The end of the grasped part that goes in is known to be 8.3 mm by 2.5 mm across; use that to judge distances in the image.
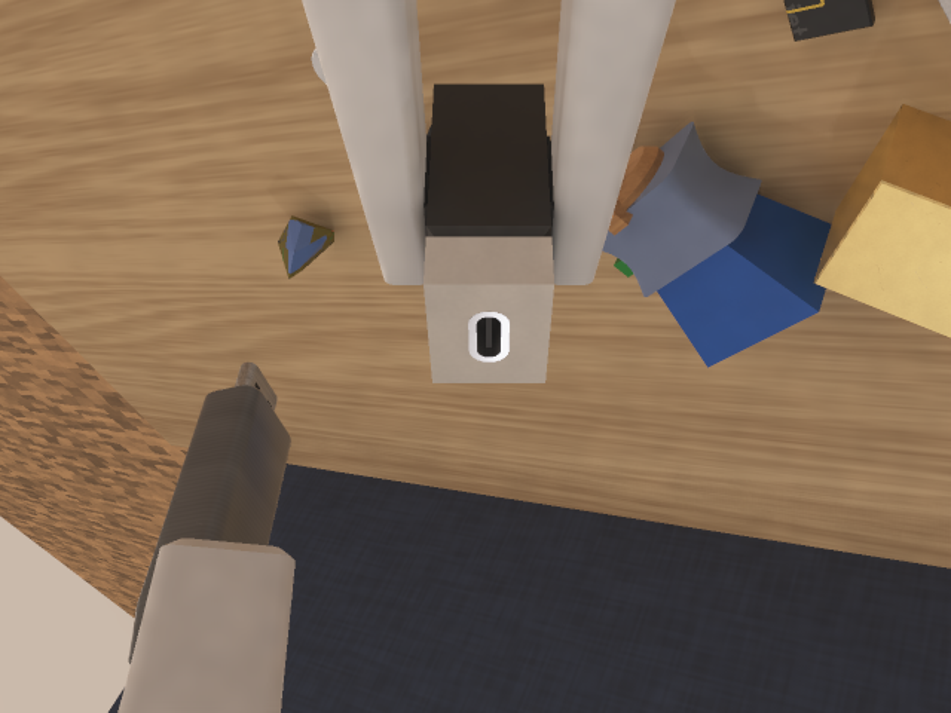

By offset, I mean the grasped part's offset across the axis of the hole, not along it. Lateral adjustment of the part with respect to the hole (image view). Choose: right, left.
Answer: Right

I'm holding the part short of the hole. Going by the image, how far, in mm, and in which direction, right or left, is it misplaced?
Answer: 30.5 mm, left

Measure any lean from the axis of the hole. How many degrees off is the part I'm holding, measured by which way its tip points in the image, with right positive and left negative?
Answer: 2°

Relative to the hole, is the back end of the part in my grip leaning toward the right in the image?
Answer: No

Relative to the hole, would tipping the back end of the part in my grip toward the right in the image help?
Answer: Yes

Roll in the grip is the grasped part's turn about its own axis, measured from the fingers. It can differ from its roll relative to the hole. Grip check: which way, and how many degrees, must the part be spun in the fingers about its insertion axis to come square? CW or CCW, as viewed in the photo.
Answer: CW 30°

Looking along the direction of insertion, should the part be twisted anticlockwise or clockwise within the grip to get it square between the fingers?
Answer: clockwise

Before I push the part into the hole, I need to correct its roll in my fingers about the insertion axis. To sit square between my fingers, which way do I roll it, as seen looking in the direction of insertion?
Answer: Clockwise

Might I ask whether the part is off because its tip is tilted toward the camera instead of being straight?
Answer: No

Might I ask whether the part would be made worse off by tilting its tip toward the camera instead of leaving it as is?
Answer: No

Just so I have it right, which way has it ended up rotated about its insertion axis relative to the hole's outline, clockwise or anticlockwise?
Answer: Anticlockwise

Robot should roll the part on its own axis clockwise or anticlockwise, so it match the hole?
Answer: clockwise

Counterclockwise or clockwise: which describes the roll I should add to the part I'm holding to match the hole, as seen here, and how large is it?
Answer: Clockwise, 17°.

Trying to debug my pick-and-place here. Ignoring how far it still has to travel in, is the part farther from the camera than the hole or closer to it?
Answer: Farther
